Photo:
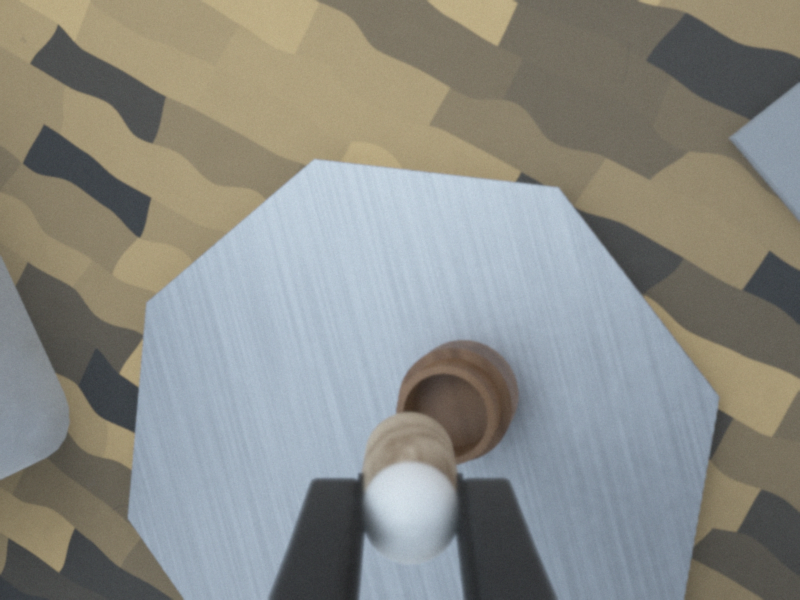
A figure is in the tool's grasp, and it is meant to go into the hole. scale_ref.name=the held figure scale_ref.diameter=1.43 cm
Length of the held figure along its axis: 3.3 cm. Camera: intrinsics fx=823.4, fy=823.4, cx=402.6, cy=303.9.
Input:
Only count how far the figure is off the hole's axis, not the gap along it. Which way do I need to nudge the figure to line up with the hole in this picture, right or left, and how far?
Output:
Right, 1.9 mm
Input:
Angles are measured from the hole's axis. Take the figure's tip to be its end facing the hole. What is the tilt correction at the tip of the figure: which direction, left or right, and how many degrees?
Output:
Right, 14°
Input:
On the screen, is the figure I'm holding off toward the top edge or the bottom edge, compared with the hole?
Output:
bottom
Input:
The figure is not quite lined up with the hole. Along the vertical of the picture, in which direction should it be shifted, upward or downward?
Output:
Upward
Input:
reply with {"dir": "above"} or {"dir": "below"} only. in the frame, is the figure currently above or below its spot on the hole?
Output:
{"dir": "below"}
